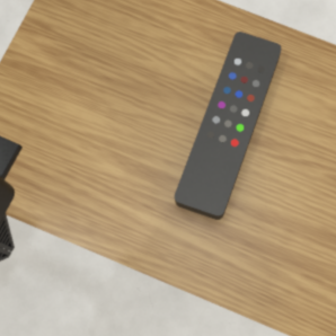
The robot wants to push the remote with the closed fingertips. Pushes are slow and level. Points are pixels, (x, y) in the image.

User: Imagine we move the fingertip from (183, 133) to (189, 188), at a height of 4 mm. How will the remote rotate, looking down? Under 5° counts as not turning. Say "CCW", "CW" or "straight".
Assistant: CCW

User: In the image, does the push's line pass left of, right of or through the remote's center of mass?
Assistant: Left of it

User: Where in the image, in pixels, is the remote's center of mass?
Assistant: (229, 123)

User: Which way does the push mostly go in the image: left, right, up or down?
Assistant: down
